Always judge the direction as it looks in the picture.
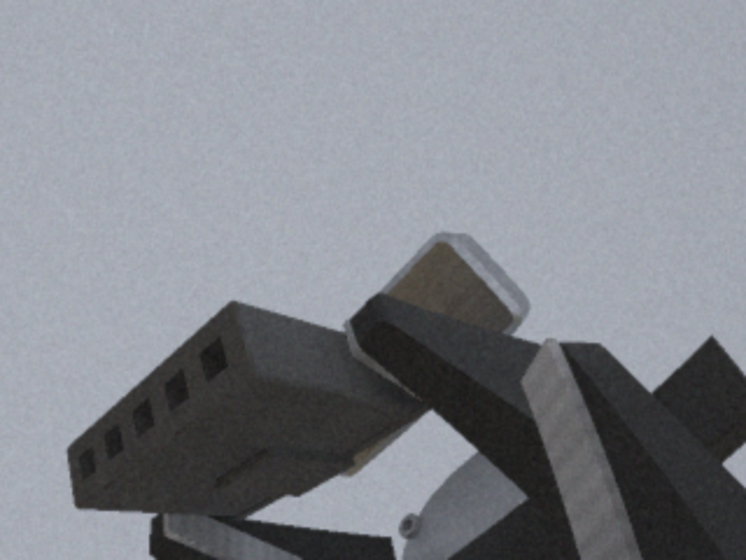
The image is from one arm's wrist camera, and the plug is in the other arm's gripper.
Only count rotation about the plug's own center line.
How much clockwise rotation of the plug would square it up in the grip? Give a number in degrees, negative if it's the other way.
-12
